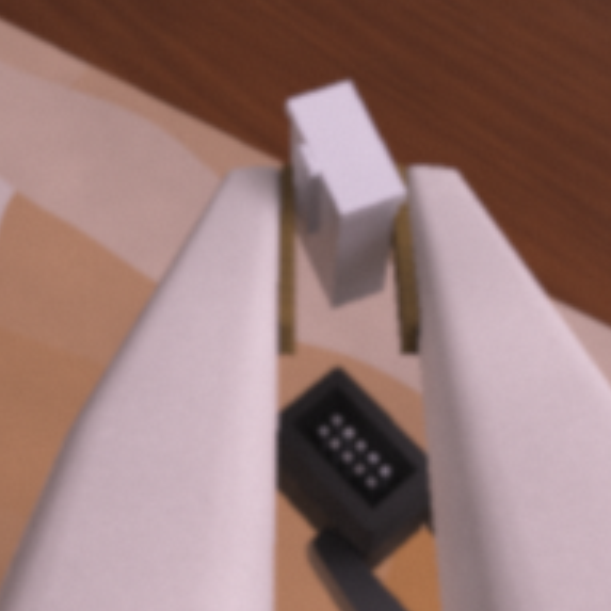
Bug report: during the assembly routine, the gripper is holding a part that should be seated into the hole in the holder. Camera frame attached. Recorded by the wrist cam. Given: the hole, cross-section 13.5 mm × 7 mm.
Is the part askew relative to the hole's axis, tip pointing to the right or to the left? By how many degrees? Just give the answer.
1° left
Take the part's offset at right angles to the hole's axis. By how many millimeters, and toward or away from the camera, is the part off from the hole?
22.3 mm away from the camera.
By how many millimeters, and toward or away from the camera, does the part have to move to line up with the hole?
22.3 mm toward the camera.
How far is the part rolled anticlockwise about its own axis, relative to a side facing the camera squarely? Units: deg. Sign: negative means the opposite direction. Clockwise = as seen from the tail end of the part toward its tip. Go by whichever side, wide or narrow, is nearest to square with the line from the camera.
27
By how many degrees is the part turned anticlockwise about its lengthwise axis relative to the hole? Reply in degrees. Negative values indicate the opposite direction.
-19
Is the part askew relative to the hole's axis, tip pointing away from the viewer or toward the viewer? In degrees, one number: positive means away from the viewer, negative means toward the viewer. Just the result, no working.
-1
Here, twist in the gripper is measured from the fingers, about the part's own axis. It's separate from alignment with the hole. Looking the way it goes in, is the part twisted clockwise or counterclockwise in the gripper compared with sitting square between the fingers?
It's twisted counterclockwise in the gripper.
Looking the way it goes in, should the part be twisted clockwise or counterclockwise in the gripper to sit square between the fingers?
It should be twisted clockwise in the gripper.
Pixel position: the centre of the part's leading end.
[335, 255]
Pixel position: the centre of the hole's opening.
[354, 446]
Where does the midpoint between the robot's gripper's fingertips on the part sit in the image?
[341, 180]
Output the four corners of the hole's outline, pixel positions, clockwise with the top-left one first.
[290, 423], [337, 384], [419, 469], [372, 510]
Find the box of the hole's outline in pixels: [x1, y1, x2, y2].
[290, 384, 419, 510]
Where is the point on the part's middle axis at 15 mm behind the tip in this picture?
[341, 187]
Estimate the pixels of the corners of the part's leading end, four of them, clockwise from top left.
[289, 218], [339, 201], [383, 292], [331, 310]
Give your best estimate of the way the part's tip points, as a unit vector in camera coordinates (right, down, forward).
[-0.05, 0.54, 0.84]
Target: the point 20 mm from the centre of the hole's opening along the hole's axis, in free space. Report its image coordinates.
[362, 379]
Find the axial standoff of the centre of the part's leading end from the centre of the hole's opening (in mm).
2.7
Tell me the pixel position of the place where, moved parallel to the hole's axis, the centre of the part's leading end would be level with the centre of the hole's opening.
[335, 265]
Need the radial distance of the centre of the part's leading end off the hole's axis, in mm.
22.7
